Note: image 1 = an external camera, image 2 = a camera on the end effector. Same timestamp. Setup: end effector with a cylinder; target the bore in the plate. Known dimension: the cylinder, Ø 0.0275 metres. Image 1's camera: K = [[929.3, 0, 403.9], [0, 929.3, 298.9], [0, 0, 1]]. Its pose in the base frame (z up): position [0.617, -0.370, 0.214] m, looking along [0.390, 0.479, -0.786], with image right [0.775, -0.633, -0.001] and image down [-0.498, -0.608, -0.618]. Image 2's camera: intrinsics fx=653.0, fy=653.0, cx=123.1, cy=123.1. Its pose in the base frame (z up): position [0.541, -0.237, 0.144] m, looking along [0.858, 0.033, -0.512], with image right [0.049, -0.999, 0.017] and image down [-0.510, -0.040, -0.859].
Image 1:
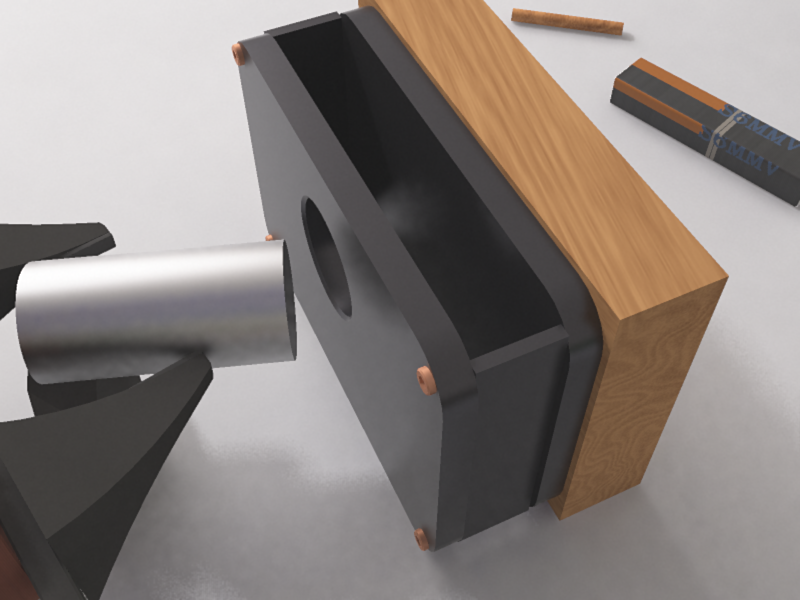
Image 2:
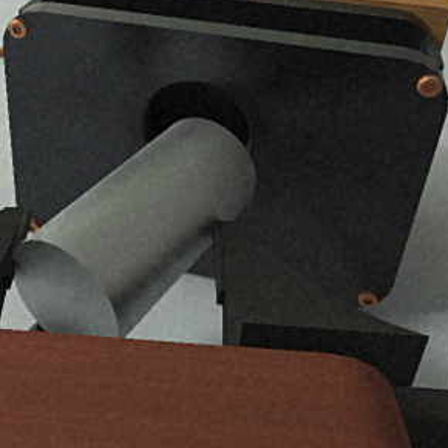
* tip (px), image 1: (290, 300)
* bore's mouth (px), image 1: (325, 259)
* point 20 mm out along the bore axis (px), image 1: (243, 287)
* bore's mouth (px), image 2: (194, 132)
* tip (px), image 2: (206, 166)
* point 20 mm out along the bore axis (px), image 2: (178, 173)
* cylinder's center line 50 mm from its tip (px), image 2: (81, 282)
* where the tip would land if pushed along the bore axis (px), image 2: (214, 144)
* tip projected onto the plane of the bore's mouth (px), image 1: (335, 283)
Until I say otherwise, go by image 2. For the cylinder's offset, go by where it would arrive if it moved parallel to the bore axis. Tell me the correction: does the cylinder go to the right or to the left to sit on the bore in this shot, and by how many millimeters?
To the left, 6.1 millimeters
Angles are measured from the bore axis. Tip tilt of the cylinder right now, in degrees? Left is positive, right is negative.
-19°
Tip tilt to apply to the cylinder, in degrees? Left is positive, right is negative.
+19°
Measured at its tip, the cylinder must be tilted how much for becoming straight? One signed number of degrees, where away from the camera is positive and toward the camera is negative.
+6°
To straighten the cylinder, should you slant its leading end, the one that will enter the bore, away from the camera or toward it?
away
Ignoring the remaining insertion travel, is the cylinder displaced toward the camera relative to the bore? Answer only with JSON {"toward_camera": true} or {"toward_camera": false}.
{"toward_camera": false}
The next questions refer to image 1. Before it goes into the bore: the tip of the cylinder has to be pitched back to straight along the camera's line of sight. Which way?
Away from the lens
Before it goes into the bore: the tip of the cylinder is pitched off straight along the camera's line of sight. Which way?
Toward the lens
